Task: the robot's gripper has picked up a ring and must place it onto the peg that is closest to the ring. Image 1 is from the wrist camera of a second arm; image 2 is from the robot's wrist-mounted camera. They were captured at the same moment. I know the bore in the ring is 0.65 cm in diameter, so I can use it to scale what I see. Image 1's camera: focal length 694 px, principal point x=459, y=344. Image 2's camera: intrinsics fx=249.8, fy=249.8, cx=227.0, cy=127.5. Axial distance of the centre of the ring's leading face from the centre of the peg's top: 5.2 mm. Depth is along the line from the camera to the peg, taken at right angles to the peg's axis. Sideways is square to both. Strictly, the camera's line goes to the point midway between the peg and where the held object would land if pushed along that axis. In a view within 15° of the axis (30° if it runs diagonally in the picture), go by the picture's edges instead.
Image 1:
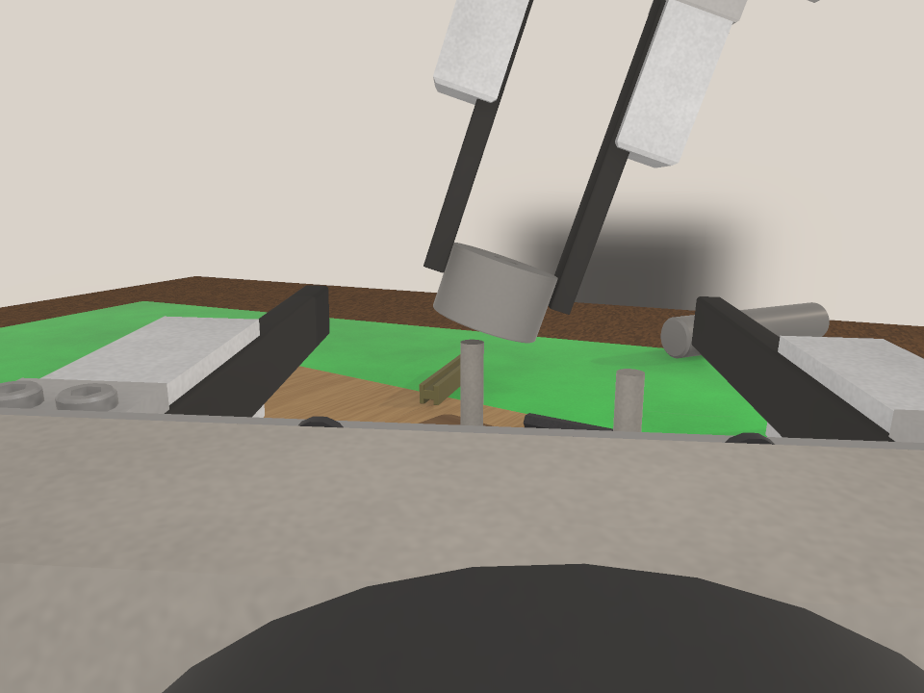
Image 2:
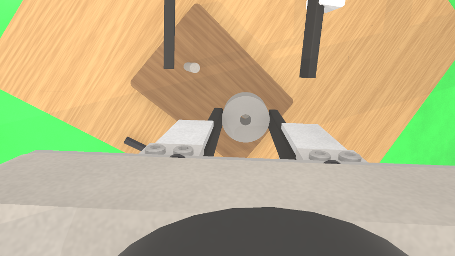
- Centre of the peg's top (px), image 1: x=472, y=341
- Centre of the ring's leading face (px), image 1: x=483, y=323
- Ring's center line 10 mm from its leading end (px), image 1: x=496, y=286
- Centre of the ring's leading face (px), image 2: x=245, y=113
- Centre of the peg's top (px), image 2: x=246, y=114
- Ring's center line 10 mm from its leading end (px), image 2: x=245, y=117
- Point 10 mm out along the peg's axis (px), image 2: x=252, y=117
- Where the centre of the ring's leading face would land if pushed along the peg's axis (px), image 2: x=242, y=112
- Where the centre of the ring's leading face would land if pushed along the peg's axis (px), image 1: x=483, y=343

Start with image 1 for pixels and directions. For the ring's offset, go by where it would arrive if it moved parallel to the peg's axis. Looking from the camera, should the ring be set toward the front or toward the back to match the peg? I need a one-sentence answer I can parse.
It should be set toward the back.

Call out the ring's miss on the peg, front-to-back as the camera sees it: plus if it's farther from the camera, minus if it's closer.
-1.4 mm

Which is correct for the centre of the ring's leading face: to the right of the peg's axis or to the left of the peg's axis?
Right

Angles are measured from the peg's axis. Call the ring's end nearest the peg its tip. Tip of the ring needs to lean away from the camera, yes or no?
Yes

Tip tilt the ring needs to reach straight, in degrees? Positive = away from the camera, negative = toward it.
+1.6°

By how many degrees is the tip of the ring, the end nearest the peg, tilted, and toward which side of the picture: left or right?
18.3° to the left

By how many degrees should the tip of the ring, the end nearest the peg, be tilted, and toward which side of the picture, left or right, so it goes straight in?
18.3° to the right
